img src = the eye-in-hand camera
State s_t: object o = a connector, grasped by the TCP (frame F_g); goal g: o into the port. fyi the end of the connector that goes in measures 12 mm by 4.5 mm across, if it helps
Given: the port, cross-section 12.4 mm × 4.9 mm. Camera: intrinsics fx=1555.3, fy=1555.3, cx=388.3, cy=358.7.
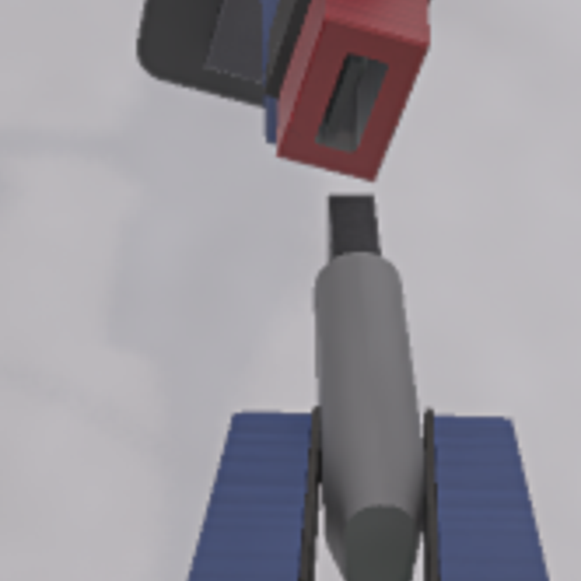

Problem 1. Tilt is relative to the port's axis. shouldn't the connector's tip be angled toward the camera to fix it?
yes
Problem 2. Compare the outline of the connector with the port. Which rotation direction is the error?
Counterclockwise
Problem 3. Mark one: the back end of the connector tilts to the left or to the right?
right
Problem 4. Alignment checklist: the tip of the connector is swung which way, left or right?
left
